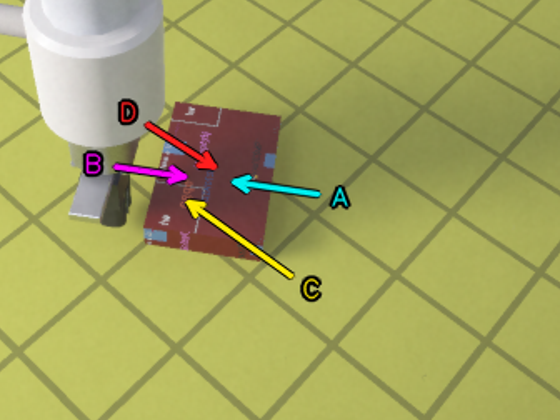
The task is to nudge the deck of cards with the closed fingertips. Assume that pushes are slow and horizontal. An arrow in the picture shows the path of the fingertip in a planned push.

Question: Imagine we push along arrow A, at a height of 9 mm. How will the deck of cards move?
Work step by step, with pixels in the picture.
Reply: The push goes from [317, 194] to [234, 182].
In the picture, it goes mostly left.
The center of mass is at [215, 177].
The push's line passes through the center of mass.
Pushing left, through the center of mass, slides it with almost no turn.
Answer: It slides along with almost no turn.
